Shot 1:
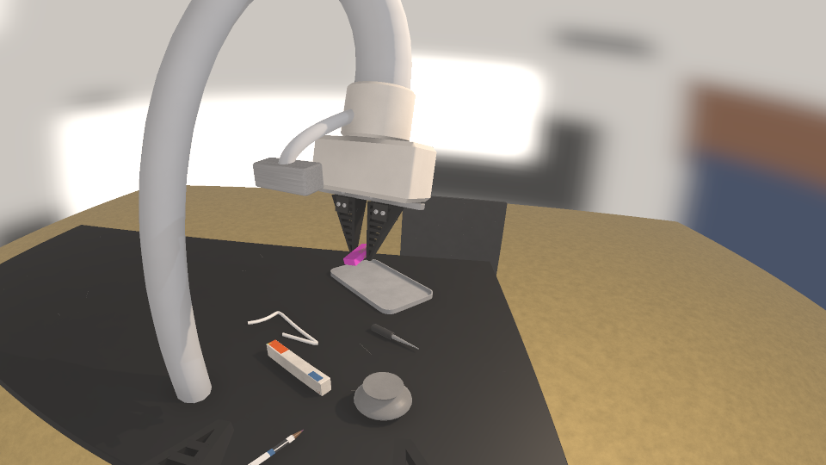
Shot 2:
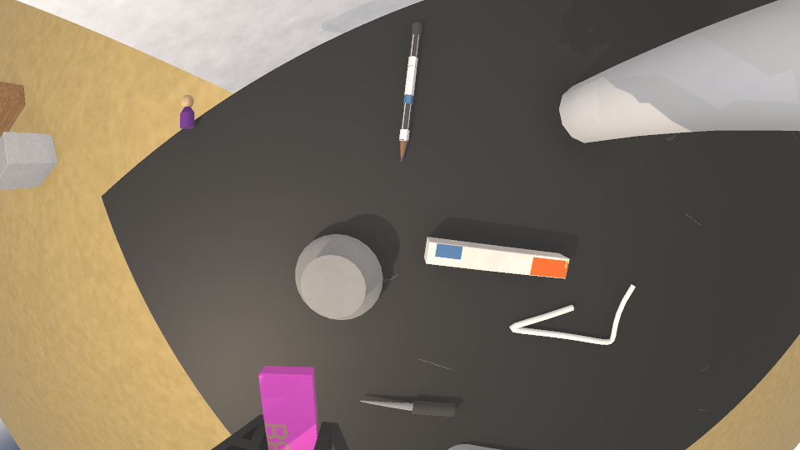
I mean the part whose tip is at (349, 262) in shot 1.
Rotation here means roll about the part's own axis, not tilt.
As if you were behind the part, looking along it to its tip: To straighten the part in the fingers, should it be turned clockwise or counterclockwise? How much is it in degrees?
Counterclockwise, 10°

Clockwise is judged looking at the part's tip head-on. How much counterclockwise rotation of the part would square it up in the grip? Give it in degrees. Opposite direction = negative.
-10

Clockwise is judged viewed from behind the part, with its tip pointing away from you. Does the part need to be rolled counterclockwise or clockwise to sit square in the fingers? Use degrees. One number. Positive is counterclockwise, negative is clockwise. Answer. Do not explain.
+10
